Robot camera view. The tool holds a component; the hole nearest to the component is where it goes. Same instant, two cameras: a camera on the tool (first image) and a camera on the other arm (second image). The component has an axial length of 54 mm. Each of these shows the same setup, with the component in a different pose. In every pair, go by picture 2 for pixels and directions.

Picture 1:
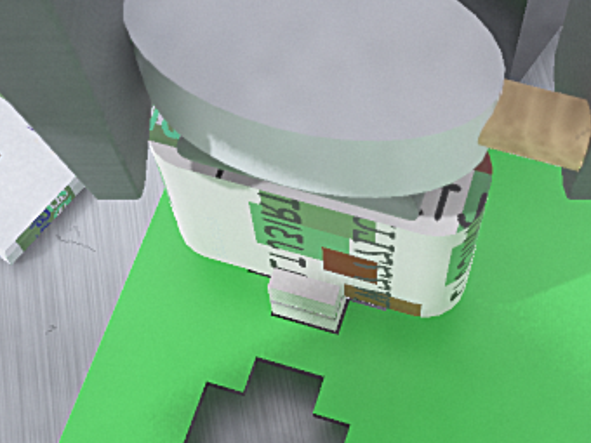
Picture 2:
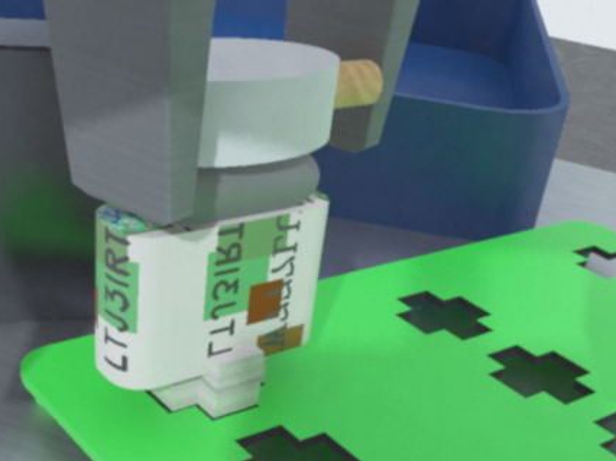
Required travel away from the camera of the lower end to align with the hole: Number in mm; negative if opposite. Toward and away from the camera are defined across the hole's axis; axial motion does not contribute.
0.3
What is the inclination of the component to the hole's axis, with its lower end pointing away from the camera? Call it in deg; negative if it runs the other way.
0
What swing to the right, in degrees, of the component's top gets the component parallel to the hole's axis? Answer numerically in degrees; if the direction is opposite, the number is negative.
0
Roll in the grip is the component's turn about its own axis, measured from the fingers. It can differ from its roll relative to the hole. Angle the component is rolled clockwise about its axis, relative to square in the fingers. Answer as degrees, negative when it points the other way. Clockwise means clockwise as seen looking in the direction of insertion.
17
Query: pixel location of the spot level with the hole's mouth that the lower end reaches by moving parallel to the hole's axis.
(204, 386)
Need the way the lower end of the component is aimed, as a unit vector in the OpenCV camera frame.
[-0.12, 0.81, 0.57]

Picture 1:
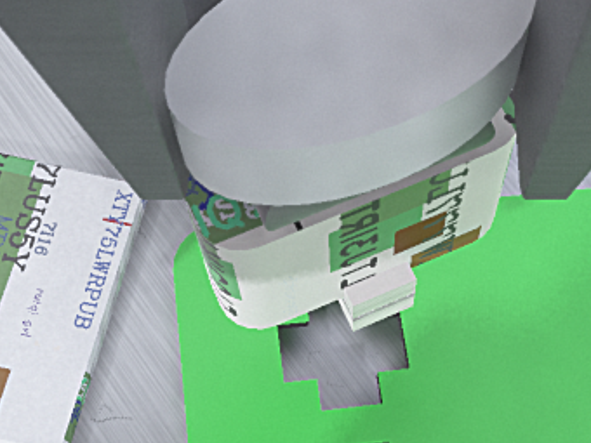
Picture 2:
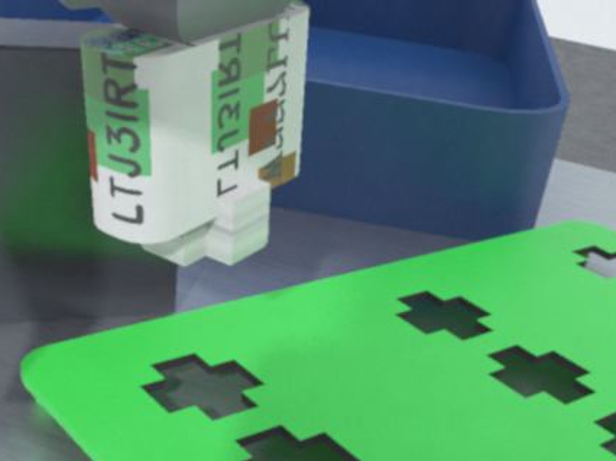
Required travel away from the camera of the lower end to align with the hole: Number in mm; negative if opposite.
-2.6
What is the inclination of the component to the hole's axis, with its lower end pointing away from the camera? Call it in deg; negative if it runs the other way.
3
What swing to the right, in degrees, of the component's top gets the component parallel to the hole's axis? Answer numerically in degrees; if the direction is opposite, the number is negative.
4
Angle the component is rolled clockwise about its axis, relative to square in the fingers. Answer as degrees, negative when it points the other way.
-24
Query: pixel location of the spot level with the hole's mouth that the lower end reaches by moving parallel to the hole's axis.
(192, 376)
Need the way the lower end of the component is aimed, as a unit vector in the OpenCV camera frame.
[-0.05, 0.78, 0.62]

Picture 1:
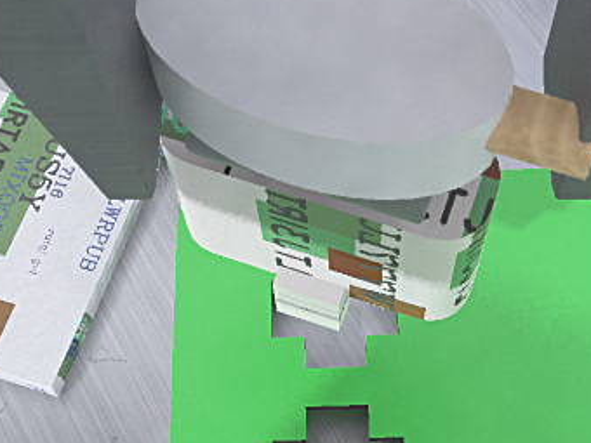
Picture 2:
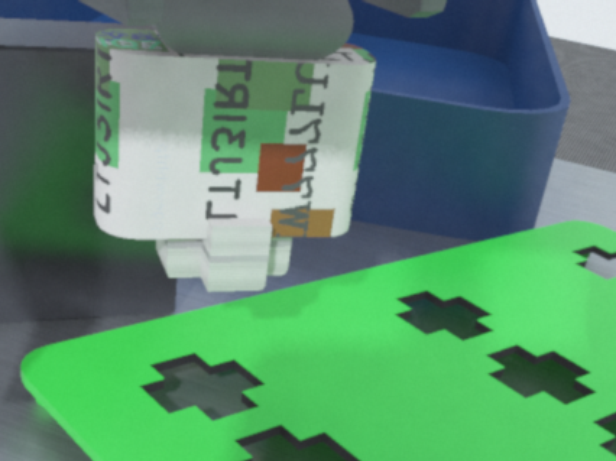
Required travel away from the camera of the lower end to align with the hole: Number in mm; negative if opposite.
1.7
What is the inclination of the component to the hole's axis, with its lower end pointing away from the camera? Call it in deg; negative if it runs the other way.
0
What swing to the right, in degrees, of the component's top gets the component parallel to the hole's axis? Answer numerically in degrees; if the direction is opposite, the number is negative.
0
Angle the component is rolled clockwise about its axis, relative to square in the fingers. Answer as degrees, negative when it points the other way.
19
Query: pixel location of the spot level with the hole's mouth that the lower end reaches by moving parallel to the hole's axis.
(210, 391)
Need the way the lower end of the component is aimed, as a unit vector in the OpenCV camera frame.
[-0.12, 0.81, 0.57]

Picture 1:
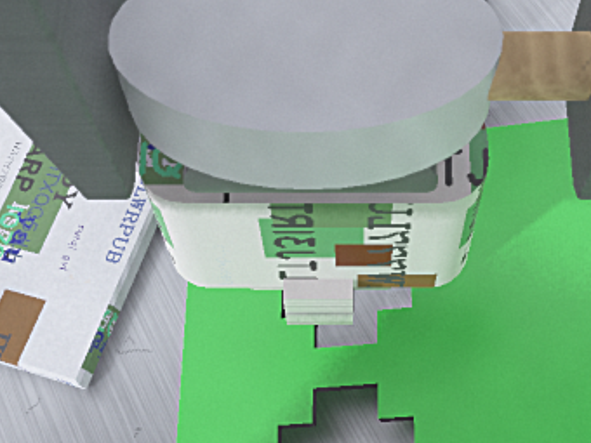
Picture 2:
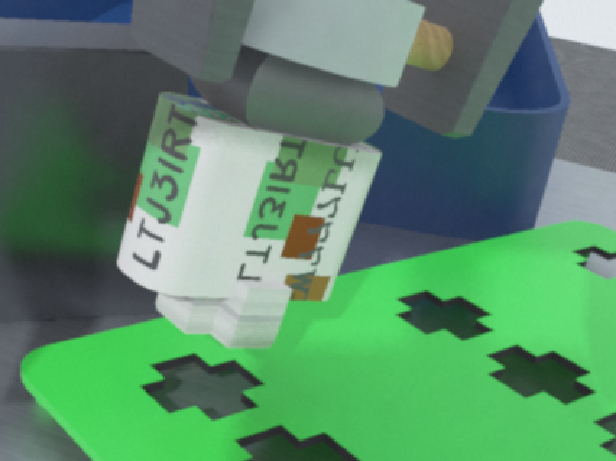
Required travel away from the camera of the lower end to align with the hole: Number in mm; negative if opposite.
1.9
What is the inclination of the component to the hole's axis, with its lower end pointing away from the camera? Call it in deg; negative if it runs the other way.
-8
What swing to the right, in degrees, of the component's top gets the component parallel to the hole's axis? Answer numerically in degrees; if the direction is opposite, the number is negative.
-12
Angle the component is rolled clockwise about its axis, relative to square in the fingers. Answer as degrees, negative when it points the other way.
0
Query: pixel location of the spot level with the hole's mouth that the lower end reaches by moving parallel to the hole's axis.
(210, 391)
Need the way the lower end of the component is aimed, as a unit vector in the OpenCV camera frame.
[-0.31, 0.85, 0.43]
